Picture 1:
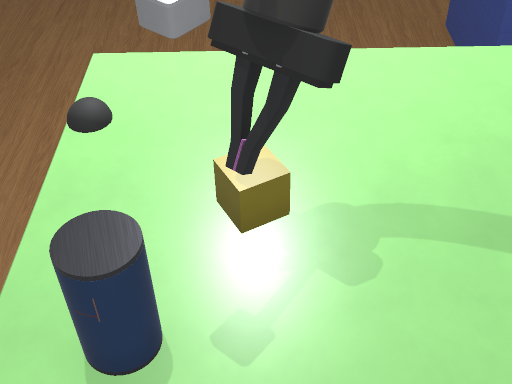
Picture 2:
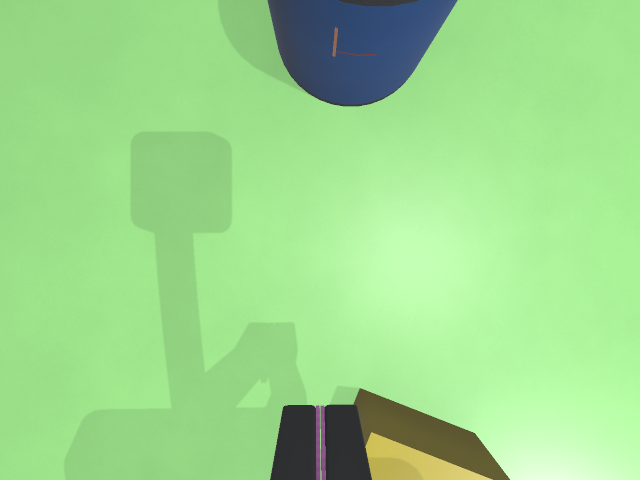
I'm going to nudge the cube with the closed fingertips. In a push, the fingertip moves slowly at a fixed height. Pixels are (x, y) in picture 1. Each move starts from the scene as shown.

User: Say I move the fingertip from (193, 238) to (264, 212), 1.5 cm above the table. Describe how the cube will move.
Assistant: It slides, and turns counterclockwise by about 40° (seen from above).

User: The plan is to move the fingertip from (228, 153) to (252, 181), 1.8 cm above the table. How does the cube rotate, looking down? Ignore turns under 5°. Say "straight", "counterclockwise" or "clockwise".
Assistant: clockwise
